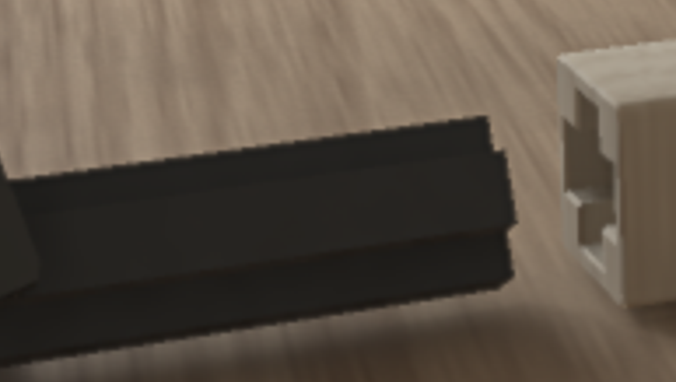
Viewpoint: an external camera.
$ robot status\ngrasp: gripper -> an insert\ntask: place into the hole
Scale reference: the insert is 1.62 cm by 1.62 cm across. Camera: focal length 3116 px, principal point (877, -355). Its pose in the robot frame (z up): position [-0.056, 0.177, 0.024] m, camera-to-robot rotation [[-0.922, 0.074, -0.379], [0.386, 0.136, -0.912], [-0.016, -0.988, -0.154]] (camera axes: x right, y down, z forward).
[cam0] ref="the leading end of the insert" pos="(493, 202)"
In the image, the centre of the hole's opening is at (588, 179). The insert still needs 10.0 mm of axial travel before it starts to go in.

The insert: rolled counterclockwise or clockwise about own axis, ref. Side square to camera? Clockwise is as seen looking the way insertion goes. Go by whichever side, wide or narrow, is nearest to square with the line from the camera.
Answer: Counterclockwise

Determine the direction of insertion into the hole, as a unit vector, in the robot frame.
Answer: [-1.00, 0.00, 0.00]

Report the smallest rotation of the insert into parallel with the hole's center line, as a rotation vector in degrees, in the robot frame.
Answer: [0, 0, 0]

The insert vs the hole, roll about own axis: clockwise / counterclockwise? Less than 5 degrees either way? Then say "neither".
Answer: Counterclockwise

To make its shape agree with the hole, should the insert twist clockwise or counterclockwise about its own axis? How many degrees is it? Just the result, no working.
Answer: Clockwise, 29 degrees

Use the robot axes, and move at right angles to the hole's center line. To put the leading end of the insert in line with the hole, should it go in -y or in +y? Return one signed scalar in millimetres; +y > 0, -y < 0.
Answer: 0.0

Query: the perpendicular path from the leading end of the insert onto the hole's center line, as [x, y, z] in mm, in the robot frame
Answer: [0.0, 0.0, 1.0]

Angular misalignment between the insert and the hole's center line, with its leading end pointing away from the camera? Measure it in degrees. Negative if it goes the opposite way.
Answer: 0

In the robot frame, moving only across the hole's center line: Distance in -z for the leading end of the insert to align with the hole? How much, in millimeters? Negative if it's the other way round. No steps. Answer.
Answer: -1.0

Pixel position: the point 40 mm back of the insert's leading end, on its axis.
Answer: (83, 262)

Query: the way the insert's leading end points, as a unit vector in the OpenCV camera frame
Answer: [0.92, -0.07, 0.38]

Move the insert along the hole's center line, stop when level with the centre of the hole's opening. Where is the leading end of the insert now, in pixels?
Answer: (589, 188)

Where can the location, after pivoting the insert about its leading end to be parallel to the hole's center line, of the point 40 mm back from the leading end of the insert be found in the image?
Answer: (83, 262)

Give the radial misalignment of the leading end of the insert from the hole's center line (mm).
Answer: 1.0 mm
